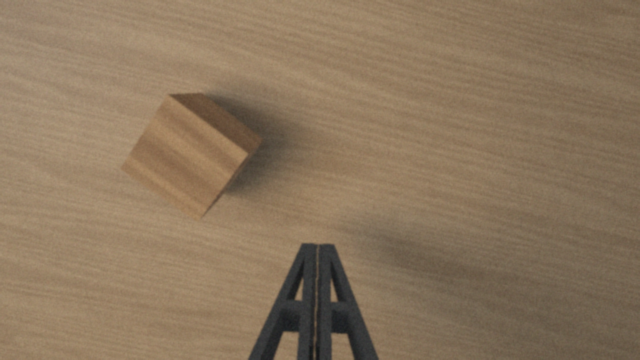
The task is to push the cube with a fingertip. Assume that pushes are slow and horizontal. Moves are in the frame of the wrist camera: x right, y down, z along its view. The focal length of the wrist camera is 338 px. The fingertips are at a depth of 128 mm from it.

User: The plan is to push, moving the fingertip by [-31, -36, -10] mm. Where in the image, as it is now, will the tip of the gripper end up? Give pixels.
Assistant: [227, 152]

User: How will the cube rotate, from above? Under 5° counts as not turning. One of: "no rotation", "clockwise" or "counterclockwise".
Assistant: counterclockwise
